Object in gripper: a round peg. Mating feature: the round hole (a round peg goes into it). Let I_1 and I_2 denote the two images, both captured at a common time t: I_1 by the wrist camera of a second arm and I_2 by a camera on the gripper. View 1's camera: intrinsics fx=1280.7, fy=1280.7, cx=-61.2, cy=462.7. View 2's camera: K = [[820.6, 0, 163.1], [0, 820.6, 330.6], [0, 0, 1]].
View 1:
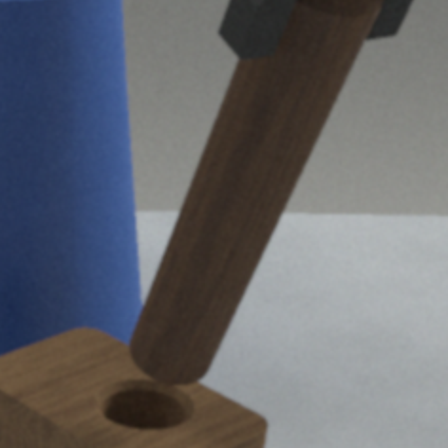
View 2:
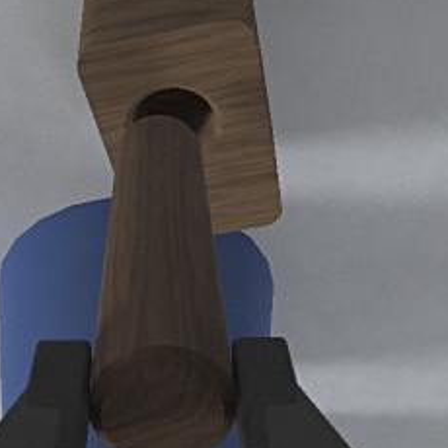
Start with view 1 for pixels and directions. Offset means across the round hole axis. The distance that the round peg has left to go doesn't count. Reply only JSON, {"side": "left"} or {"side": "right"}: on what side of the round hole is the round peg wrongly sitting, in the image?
{"side": "right"}
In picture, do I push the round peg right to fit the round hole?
No
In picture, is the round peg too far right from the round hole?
Yes
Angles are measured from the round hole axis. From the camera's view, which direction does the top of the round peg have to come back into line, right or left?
Left
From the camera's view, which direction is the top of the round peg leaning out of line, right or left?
Right
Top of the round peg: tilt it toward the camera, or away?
Away
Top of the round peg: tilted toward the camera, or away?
Toward
